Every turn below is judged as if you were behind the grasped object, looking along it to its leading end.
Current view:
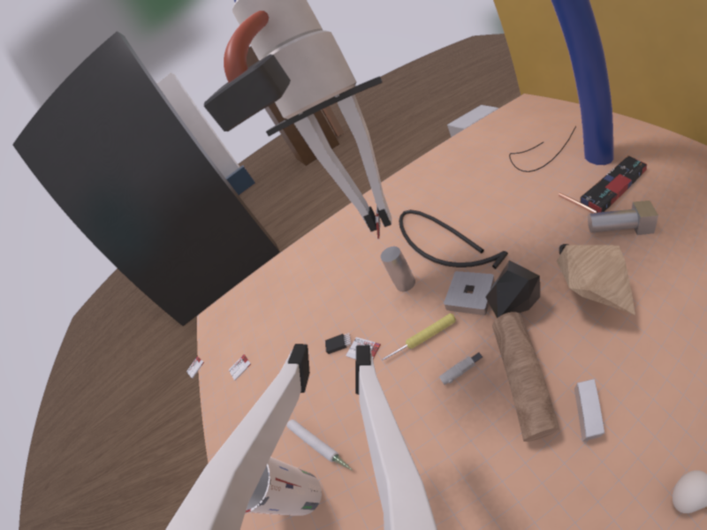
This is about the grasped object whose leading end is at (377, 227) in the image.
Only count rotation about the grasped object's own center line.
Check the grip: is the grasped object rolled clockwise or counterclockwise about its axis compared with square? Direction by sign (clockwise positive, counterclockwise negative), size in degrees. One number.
-19
